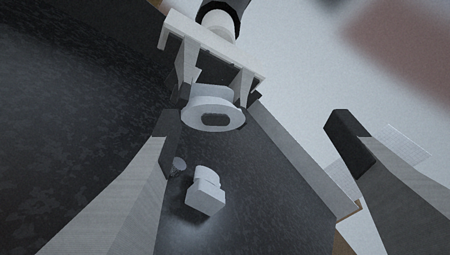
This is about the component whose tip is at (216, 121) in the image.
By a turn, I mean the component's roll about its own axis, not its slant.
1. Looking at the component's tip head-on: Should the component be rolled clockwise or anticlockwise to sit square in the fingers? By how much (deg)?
Clockwise, 18°

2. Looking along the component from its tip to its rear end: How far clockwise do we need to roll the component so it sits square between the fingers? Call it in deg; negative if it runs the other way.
18

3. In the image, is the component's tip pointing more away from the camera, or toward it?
Toward

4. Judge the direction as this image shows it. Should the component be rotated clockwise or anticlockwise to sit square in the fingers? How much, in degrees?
Clockwise, 18°
